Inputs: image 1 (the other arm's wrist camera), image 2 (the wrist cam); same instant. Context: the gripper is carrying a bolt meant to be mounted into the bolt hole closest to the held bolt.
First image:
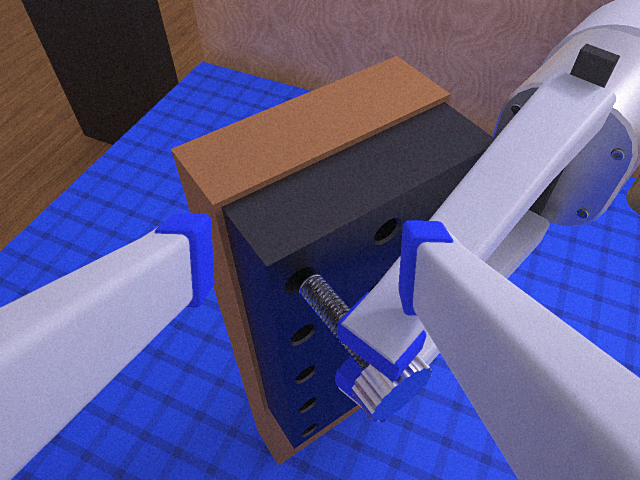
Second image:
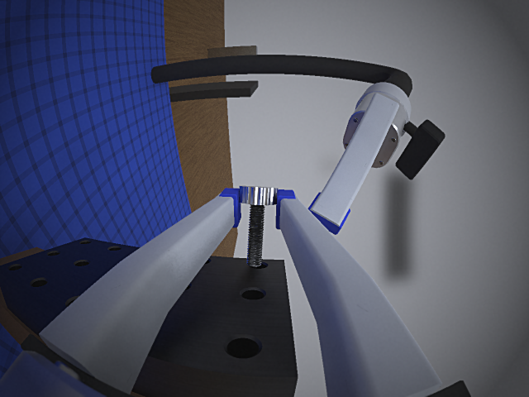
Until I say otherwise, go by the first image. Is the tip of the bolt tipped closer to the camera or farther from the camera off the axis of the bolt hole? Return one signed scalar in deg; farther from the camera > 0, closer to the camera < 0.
2
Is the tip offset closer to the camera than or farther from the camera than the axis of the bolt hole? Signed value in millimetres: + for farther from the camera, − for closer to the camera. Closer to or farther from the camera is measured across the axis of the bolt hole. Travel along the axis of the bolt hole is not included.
3.6
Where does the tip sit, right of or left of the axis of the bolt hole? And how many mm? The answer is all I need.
2.1 mm right
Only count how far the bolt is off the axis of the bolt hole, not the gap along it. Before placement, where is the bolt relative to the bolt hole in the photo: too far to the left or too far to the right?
It's too far to the right.
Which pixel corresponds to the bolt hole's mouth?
(300, 280)
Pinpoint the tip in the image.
(310, 283)
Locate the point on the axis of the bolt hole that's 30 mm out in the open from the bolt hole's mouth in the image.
(350, 344)
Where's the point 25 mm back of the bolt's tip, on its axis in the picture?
(352, 334)
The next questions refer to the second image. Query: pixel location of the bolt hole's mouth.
(258, 264)
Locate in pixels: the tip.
(254, 264)
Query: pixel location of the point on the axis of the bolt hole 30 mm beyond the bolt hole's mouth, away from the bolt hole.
(259, 221)
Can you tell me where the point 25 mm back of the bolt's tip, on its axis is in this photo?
(256, 227)
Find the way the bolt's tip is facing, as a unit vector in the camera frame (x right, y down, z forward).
[-0.07, 0.99, 0.08]
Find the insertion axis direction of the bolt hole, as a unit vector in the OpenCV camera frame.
[-0.03, 1.00, 0.08]
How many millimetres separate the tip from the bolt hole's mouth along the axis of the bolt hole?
1.6 mm
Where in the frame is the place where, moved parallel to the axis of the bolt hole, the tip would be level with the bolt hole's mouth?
(253, 266)
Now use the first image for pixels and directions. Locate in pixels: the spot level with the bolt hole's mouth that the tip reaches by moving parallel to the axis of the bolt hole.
(307, 280)
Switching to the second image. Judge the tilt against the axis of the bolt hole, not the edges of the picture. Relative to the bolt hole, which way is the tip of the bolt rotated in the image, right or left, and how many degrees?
Left, 2 degrees
